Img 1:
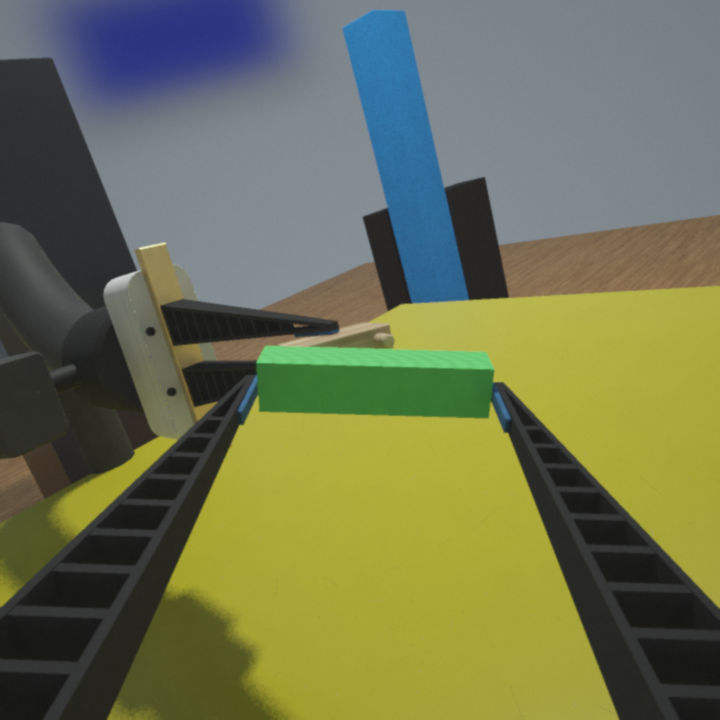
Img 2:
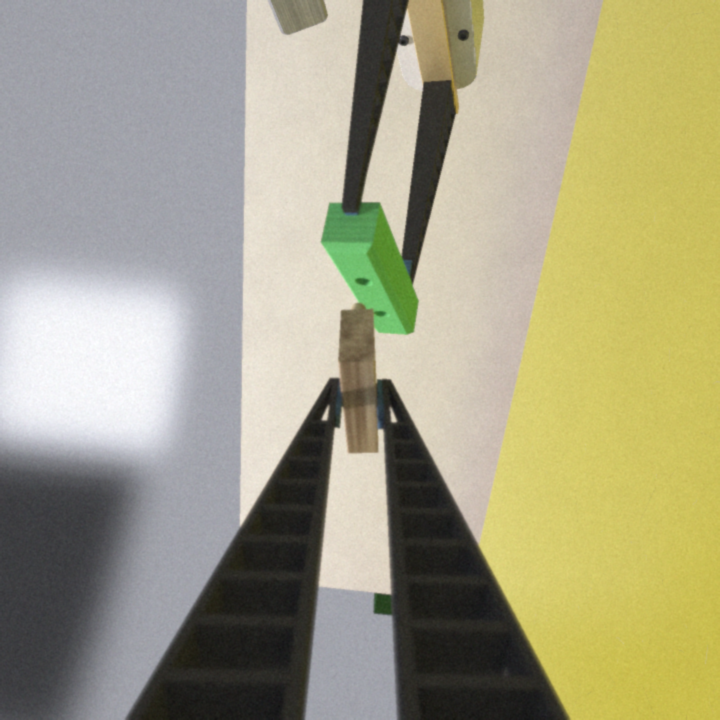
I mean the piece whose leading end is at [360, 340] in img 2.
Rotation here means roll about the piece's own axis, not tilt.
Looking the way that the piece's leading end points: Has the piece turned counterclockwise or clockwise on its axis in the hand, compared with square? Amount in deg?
4.0° counterclockwise
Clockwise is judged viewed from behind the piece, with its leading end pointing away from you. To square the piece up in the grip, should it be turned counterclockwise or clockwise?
Clockwise
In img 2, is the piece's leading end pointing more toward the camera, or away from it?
Away
